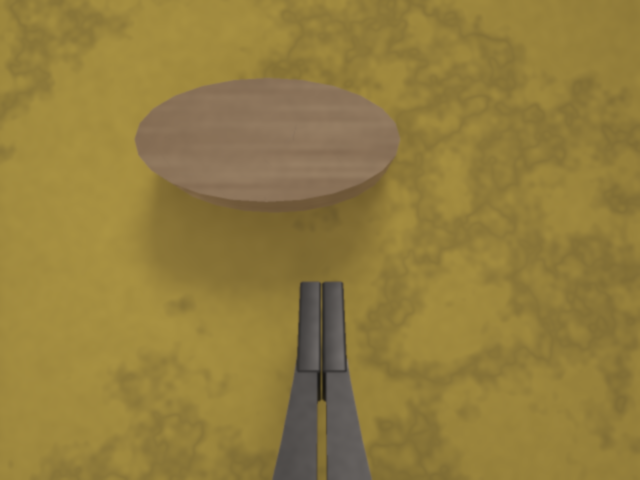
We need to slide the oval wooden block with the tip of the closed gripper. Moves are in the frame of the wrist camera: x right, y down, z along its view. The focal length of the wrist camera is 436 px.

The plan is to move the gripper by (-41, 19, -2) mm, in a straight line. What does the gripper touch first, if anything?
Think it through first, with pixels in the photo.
Path of the gripper's tip: (321, 299) to (198, 356)
Height above the table: 17 mm to 17 mm
Nothing is in the way.
Answer: Nothing

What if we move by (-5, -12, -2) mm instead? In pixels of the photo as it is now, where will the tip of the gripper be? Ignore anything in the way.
(308, 265)
